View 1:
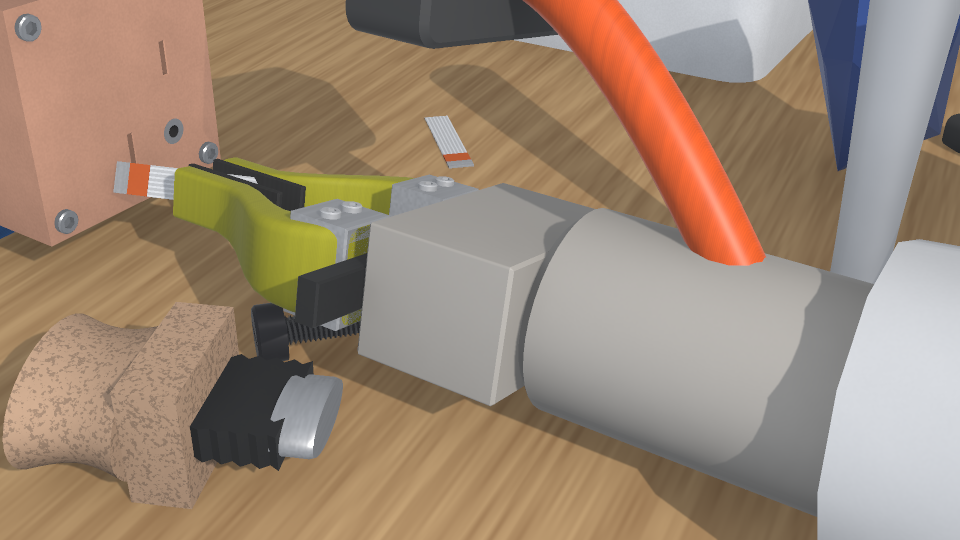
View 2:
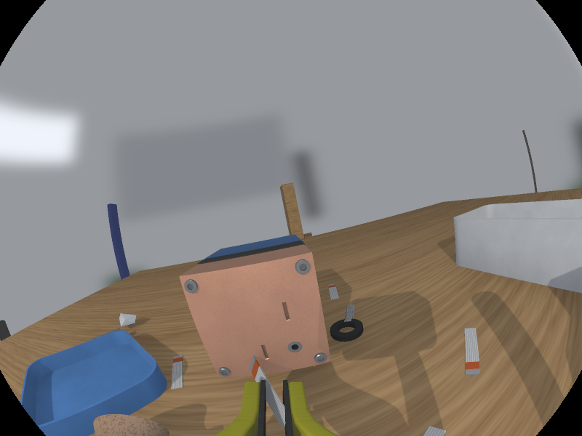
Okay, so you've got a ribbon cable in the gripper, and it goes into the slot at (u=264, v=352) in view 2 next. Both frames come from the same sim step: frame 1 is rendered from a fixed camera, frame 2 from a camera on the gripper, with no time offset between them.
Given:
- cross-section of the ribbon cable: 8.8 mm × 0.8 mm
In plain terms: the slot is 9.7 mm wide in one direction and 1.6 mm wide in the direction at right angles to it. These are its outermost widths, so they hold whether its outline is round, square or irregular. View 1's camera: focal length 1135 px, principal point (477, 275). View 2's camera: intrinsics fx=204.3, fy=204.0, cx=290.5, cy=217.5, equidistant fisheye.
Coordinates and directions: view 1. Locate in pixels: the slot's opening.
(132, 149)

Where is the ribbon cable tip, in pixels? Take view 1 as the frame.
(115, 176)

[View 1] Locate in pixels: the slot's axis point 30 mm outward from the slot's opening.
(209, 175)

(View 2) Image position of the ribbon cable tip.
(251, 362)

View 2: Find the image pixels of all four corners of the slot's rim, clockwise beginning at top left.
(261, 345), (264, 345), (268, 358), (265, 358)

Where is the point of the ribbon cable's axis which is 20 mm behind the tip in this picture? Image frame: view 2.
(264, 385)

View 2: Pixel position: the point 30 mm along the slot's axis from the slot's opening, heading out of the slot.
(262, 393)

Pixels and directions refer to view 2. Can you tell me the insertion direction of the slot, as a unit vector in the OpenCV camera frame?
[-0.08, -0.01, 1.00]

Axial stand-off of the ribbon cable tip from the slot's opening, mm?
1.5 mm

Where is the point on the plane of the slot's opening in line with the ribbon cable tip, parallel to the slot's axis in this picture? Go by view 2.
(252, 360)

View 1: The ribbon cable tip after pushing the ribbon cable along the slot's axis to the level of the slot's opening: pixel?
(112, 175)

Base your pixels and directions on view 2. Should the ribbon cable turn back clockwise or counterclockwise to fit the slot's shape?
counterclockwise

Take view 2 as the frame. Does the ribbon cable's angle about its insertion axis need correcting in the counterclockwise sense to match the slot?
Yes.

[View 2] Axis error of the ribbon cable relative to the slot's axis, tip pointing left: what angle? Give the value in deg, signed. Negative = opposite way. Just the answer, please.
20

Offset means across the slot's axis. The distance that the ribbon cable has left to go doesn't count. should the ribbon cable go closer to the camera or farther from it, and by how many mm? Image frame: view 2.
closer to the camera, 7.2 mm

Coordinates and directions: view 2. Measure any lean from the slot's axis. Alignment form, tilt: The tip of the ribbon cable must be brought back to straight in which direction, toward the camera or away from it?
The tip must be brought back 6° toward the camera.

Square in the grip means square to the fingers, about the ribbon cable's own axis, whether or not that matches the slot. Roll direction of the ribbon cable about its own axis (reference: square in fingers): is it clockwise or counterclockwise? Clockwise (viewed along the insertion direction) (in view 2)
Clockwise

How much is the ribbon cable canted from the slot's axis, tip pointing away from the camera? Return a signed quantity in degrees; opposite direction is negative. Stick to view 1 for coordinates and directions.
-18

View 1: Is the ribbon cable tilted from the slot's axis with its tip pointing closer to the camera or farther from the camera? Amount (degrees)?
18° closer
